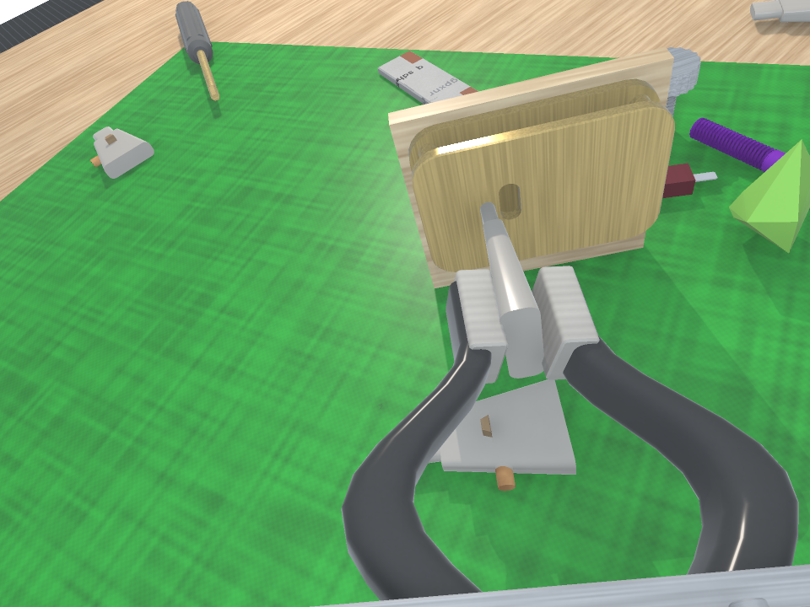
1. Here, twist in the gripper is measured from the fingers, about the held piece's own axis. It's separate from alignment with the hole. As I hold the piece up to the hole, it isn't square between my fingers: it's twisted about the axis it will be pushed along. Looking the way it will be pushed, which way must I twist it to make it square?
Clockwise

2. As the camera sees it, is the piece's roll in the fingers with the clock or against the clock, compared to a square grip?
against the clock

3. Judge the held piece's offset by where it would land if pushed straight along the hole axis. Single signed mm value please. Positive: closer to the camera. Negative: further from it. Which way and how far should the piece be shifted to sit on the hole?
3

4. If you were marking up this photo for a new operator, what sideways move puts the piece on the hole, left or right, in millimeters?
Right, 6 mm
